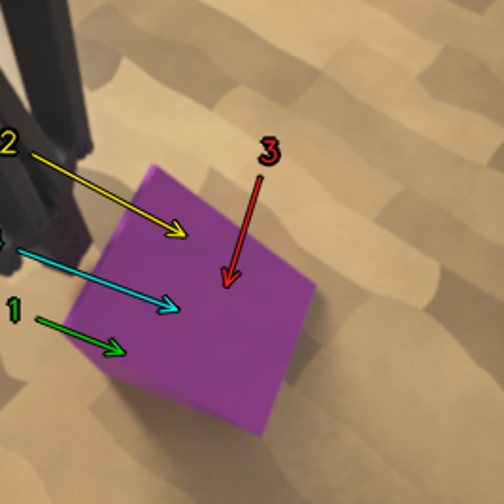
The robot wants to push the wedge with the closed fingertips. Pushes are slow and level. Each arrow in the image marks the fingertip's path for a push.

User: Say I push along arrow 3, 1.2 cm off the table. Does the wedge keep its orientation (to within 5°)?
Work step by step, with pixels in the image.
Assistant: The push goes from [260, 177] to [226, 285].
In the image, it goes mostly down.
The center of mass is at [186, 304]. Projected to the push's height, it's at [187, 308].
The push's line passes right of the center of mass.
Pushing down, right of the center of mass, turns it clockwise.
Answer: No
